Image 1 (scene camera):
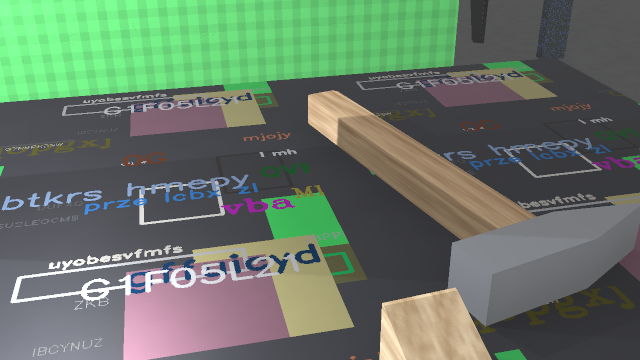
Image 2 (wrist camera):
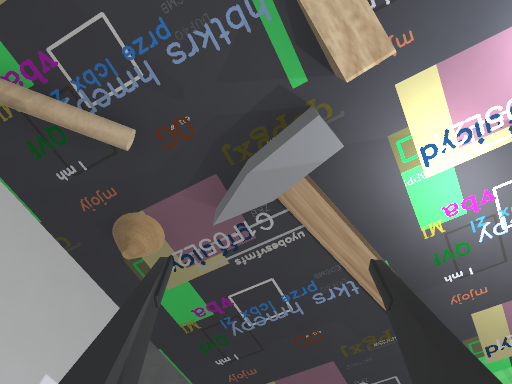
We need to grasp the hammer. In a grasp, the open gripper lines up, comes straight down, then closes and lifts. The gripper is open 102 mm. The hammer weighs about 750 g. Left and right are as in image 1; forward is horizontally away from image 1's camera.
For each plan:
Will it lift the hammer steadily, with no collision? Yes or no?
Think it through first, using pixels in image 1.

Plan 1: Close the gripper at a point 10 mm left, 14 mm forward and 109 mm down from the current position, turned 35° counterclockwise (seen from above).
Open fingertips: [452, 255] and [610, 220]
Their height above the table: 13 mm
Way in: clear.
The fingers overlap it by 9 mm from their tips.
Width at the pads: 33 mm
Once gripped, the pads press on it head-on.
Weight: about 750 g
Center of mass: [521, 244], 5 mm horizontally from the middle of where it's gripped
The pads can hold that.
Answer: Yes
